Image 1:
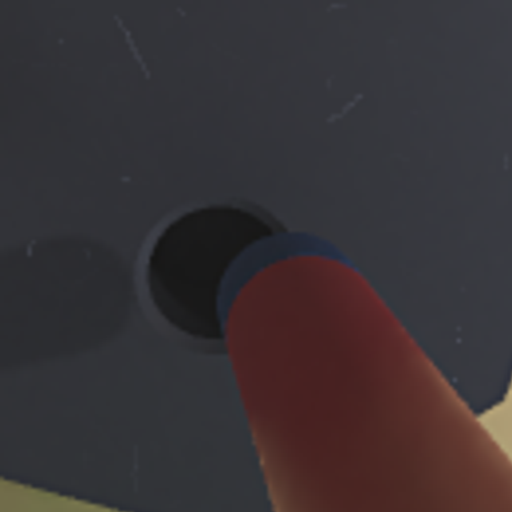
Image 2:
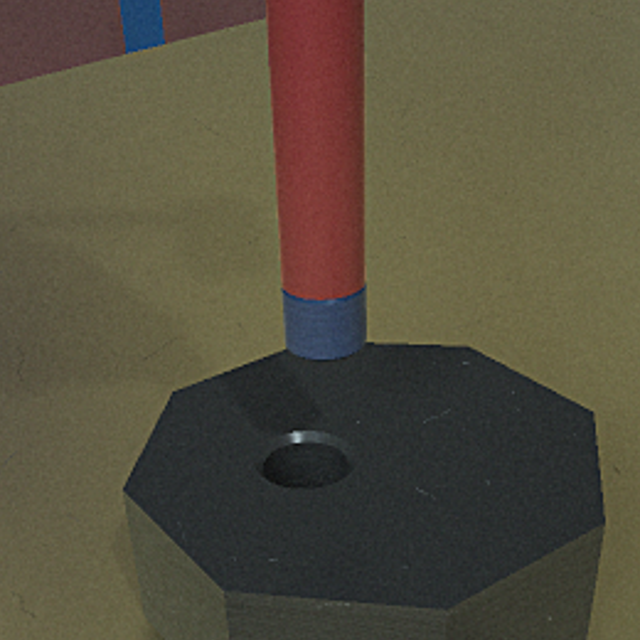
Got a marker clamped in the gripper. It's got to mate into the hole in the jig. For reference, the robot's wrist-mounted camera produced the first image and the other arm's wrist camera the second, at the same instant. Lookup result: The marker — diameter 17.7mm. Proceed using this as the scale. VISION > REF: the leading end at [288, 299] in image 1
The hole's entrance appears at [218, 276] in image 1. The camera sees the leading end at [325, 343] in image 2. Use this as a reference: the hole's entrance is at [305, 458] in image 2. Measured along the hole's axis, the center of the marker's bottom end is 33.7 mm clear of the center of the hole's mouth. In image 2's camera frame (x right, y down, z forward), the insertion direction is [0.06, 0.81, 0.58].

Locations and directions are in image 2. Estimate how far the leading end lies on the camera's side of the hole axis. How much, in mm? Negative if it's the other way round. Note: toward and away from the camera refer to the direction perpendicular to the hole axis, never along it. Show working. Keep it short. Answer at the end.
Image 2: leading end at [325, 343], hole at [305, 458]
Image 1: leading end at [288, 299], hole at [218, 276]
Let g be the gap along the axis, d the offset away from image 2's camera, and s the offset to the right in image 2
s ≈ 5.6 mm
In image 2 it looks 24.7 mm out along the axis: 0.83 g + 0.56 d - 0.01 s = 24.7
In image 1 it looks 7.3 mm across the axis (right is positive): -0.91 d + 0.41 s = 7.3
Solving: g = 33.5 mm, d = -5.5 mm
Final answer: 5.5
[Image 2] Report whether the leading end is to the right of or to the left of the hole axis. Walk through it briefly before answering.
Leading end at [325, 343], hole at [305, 458]
Gap along the axis ≈ 33.7 mm
Pushed straight in, it lands at [329, 470]
Its miss has a component of 23.5 px to the right
Scale that way ≈ 4.21 px/mm
Offset = 23.5 / 4.21 = 5.6 mm
Final answer: Right
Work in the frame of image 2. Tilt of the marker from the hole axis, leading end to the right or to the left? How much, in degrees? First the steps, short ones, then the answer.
Leading end at [325, 343]
50 mm back along its center line: [318, 108]
If it were straight, that would be at [318, 108]
The difference has a component of 0.0 px to the right
At about 5.3 px/mm, that's 0.0 / 5.3 = 0.0 mm
Its rear end leans asin(0.0 / 50) = 0° that way
Final answer: 0°
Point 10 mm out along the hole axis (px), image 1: [223, 292]
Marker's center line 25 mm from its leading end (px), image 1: [318, 357]
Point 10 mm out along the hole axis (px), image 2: [303, 423]
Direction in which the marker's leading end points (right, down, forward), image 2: [0.06, 0.81, 0.58]
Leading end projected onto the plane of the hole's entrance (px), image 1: [259, 243]
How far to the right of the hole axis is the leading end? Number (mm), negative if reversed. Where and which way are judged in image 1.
6.0
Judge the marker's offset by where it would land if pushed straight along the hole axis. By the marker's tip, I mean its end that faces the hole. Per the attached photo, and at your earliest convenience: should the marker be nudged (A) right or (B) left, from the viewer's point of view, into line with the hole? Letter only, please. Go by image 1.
B
